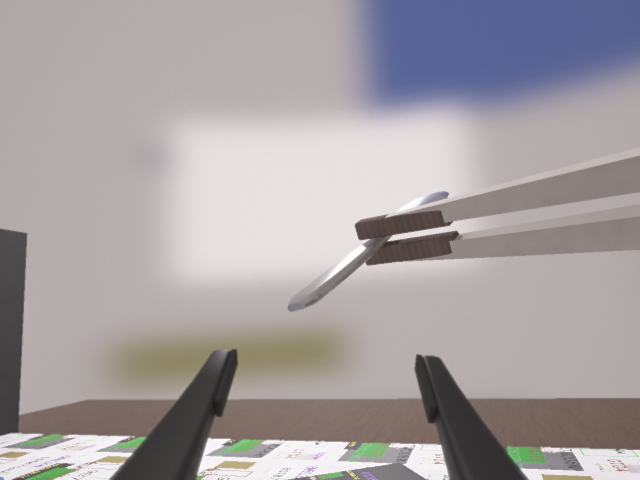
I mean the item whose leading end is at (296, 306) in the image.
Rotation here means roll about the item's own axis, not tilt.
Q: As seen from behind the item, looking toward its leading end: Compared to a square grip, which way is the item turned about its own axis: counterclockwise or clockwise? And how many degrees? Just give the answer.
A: clockwise, 9°
